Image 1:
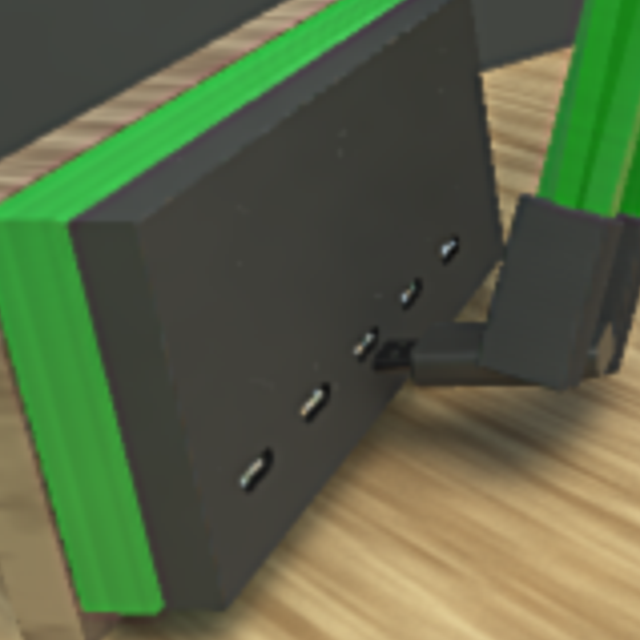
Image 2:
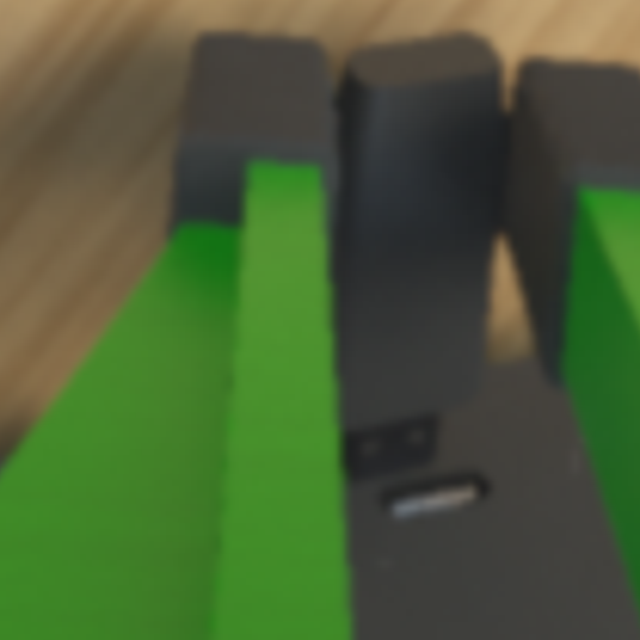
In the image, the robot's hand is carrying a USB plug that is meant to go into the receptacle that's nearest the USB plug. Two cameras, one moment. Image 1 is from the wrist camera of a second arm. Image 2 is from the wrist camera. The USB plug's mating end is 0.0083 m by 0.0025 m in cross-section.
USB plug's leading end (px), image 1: (380, 356)
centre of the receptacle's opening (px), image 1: (368, 344)
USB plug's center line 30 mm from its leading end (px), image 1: (569, 351)
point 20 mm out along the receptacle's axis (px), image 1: (494, 345)
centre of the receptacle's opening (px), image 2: (435, 492)
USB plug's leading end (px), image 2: (384, 465)
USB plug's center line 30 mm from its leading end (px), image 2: (418, 127)
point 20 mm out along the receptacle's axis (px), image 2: (466, 264)
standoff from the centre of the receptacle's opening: 0.3 mm
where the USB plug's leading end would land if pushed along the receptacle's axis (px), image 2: (383, 469)
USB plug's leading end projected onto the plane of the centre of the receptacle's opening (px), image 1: (378, 356)
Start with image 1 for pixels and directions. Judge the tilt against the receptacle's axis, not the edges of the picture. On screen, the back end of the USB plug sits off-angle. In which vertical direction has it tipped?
Up
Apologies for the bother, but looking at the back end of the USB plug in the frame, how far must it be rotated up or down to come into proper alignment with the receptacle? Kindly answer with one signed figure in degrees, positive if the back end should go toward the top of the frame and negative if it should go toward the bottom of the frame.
-2°
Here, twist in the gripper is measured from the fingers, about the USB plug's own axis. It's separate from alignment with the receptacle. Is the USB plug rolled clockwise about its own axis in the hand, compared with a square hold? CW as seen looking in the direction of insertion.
no
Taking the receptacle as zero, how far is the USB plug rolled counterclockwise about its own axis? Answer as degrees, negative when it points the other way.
0
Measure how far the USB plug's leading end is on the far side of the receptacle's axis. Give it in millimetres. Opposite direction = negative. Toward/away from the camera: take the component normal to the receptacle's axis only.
4.0
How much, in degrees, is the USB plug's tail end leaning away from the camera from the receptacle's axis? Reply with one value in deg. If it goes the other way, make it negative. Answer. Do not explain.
1
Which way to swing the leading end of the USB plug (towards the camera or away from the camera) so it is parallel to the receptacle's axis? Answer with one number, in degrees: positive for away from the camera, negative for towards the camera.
1
